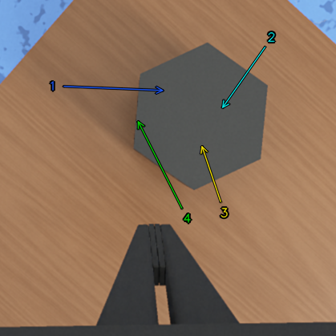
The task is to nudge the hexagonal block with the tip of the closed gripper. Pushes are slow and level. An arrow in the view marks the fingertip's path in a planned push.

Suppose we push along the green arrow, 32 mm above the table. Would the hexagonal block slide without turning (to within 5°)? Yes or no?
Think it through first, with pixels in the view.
The push goes from (182, 208) to (138, 121).
In the view, it goes mostly up.
The center of mass is at (194, 119). Projected to the push's height, it's at (198, 118).
The push's line passes left of the center of mass.
Pushing up, left of the center of mass, turns it clockwise.
Answer: No
